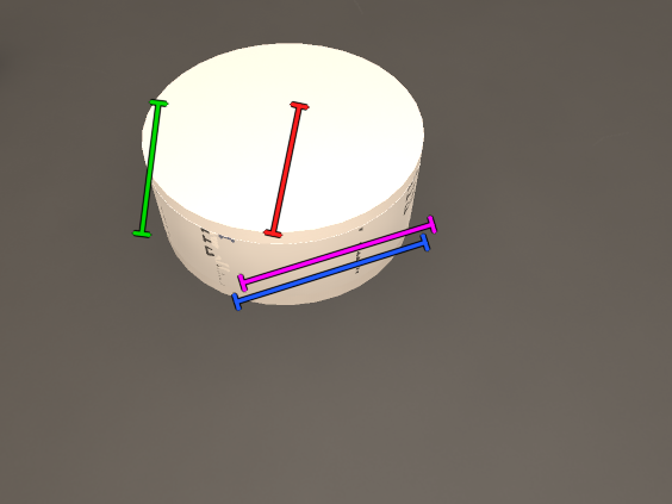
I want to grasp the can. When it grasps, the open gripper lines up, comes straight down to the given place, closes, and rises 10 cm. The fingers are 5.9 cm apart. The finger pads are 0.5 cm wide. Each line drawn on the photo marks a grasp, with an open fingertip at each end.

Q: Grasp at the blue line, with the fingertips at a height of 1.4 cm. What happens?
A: A finger catches its edge, and pushes it aside.
